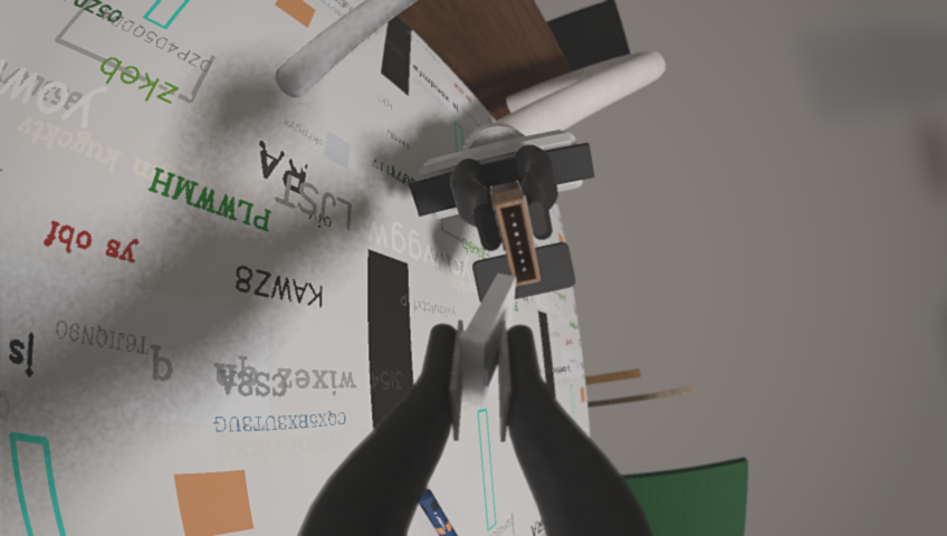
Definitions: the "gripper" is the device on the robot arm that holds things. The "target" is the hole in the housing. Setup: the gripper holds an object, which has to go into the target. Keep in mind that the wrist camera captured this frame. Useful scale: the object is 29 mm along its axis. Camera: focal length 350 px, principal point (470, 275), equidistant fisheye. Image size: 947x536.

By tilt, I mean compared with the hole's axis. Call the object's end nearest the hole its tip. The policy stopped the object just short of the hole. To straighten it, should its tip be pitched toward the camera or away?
Its tip should be pitched away from the camera.

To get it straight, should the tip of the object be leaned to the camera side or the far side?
Lean it 2° to the far side.

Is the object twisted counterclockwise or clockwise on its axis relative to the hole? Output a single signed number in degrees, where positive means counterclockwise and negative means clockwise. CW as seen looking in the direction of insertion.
-15

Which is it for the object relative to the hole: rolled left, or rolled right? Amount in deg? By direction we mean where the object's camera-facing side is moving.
Right, 15 degrees

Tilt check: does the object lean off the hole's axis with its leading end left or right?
Right

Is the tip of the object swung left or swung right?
It's swung right.

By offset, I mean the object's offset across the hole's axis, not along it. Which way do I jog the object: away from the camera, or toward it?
toward

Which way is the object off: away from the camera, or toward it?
away
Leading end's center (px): (505, 306)
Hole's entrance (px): (519, 245)
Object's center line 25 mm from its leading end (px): (478, 363)
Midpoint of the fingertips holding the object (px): (481, 346)
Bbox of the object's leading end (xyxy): [495, 272, 516, 336]
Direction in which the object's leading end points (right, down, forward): [0.35, -0.52, 0.78]
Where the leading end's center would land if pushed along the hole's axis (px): (504, 301)
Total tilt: 20 degrees
